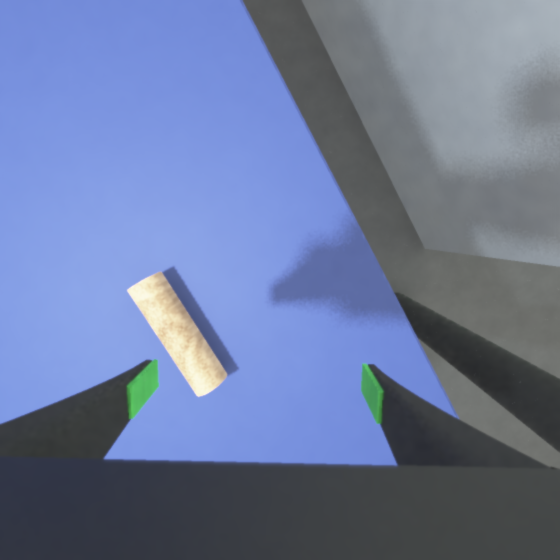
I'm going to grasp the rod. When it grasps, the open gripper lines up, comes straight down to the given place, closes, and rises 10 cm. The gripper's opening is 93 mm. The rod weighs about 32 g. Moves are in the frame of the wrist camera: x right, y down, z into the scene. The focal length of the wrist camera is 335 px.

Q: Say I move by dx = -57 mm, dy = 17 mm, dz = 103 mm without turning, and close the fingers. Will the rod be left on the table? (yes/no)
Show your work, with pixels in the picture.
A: Open fingertips: (133, 357) and (254, 359)
Their height above the table: 10 mm
Way in: clear.
The fingers overlap it by 16 mm from their tips.
Width at the pads: 37 mm
Once gripped, the pads press on it about 5° from head-on.
Weight: about 32 g
Center of mass: (179, 333), 24 mm horizontally from the middle of where it's gripped
The pads can hold that.
Answer: no

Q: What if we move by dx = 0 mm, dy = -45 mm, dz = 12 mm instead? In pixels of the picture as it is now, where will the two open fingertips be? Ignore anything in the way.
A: (167, 275) and (355, 279)

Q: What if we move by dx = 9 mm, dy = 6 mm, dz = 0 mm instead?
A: (179, 386) and (381, 390)

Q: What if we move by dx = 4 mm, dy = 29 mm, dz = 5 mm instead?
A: (171, 431) and (367, 435)

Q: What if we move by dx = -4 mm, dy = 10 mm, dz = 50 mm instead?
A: (181, 365) and (334, 368)
